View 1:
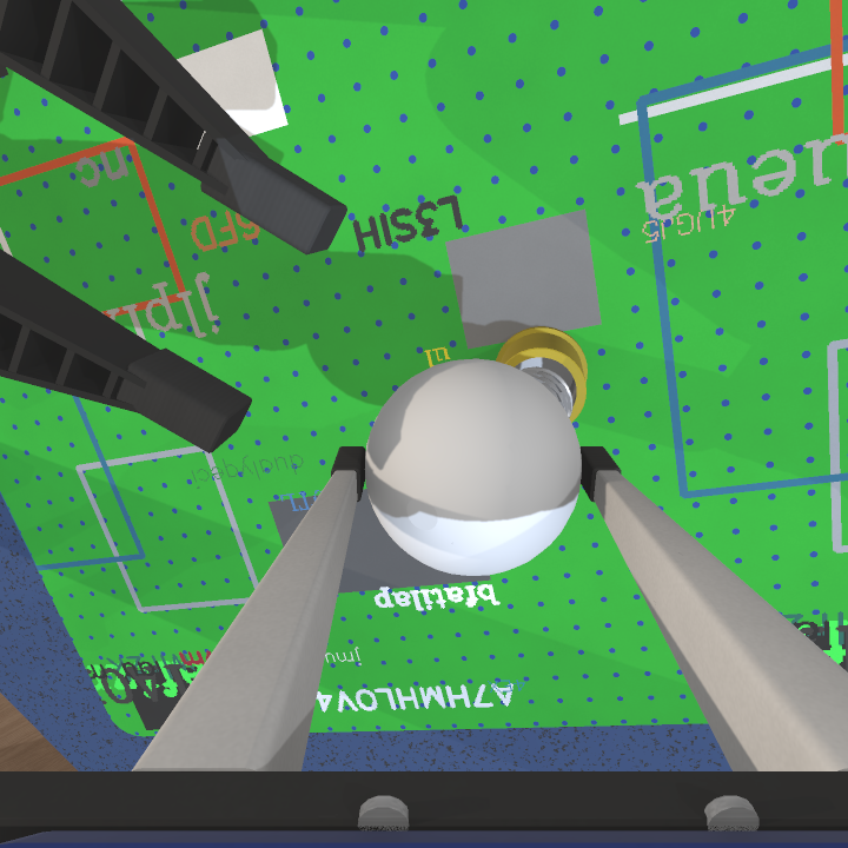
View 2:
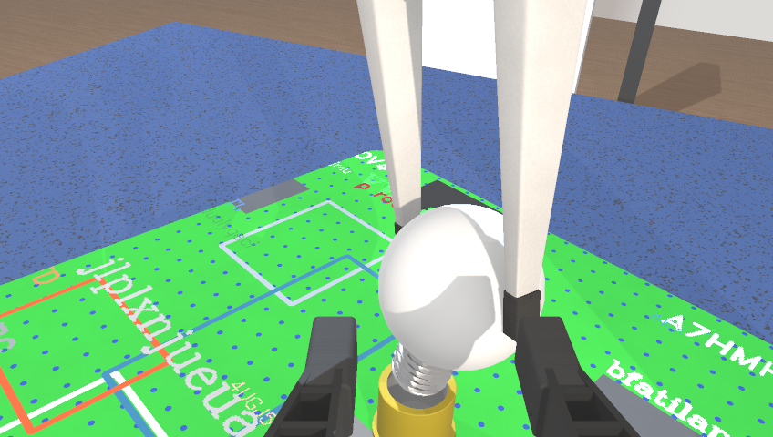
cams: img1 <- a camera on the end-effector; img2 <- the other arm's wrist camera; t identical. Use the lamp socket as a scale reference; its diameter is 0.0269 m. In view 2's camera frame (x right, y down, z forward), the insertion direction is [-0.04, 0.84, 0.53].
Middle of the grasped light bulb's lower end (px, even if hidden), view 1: (539, 400)
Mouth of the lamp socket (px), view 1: (539, 392)
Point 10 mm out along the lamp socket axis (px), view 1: (539, 400)
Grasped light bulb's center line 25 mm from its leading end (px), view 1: (515, 423)
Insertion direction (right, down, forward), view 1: [0.19, -0.34, 0.92]
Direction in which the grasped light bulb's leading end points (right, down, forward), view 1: [0.47, -0.33, 0.82]
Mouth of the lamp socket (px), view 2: (417, 384)
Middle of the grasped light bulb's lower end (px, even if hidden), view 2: (419, 369)
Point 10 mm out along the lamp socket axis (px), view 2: (419, 367)
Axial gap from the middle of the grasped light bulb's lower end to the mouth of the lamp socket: 8.6 mm
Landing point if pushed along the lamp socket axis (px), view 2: (418, 384)
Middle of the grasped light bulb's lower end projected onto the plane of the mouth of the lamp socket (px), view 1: (539, 393)

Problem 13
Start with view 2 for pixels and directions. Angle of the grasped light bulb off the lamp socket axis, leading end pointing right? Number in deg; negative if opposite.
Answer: -11

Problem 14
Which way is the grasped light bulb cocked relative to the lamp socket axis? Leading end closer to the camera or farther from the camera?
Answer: Farther

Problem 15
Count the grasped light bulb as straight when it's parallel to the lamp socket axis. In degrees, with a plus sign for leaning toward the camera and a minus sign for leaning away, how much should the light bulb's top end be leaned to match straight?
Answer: -13°

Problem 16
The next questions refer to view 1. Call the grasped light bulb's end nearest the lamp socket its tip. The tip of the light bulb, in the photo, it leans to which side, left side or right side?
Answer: right

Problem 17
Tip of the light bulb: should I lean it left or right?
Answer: Left.
